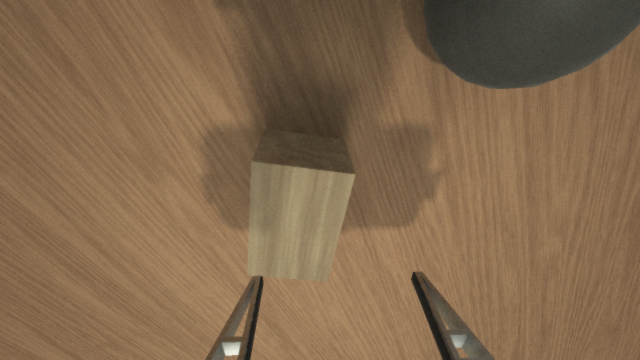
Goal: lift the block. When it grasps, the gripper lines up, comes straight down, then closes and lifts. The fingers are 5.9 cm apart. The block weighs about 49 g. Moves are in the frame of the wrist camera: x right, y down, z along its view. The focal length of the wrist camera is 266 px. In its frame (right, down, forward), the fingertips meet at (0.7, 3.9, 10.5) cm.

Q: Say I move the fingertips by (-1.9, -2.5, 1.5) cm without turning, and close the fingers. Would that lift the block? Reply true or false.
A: true

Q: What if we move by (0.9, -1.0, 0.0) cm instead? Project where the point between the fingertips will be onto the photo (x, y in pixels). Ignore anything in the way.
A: (359, 252)
